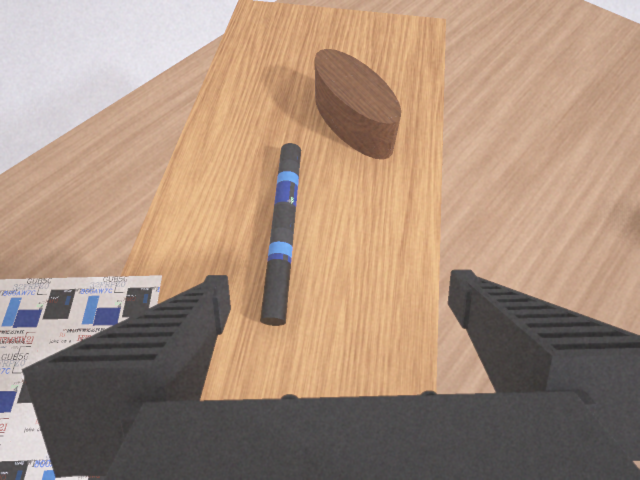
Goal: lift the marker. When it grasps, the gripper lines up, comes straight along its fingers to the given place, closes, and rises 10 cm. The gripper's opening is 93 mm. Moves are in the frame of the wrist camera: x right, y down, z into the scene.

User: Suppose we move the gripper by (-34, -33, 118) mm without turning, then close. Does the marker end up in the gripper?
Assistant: Yes
